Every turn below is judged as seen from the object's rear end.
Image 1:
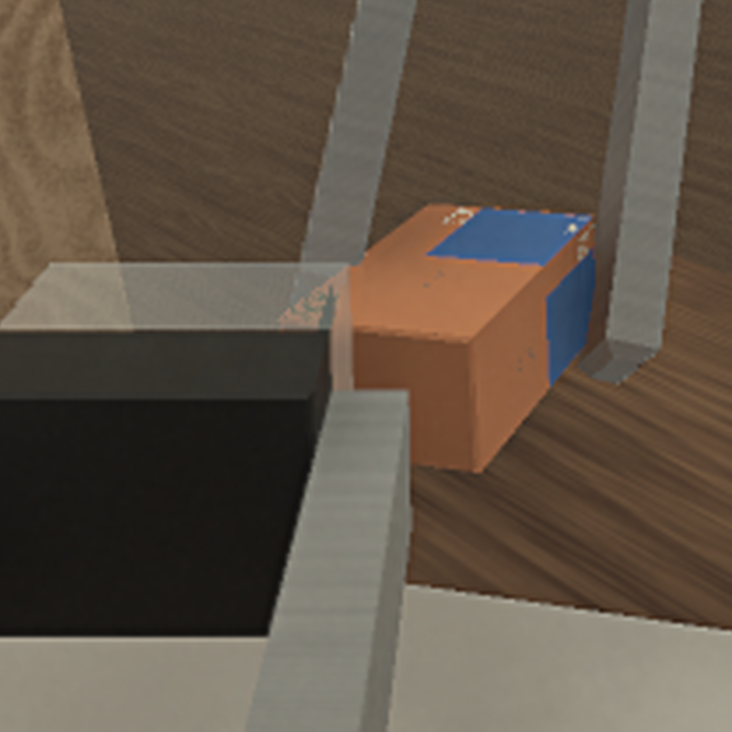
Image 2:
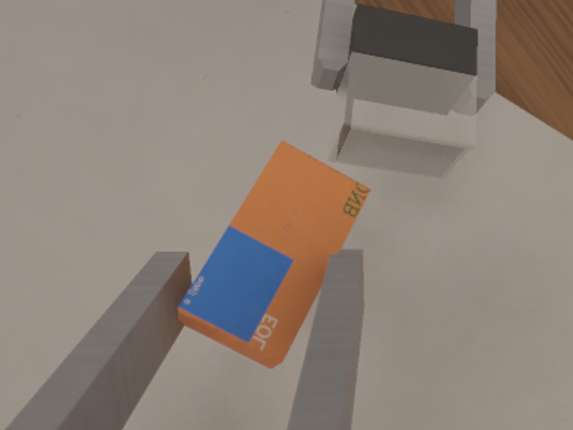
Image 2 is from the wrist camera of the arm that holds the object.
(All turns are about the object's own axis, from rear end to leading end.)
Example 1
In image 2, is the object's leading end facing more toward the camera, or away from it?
Away
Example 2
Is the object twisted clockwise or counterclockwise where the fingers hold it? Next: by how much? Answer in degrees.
Clockwise, 19 degrees
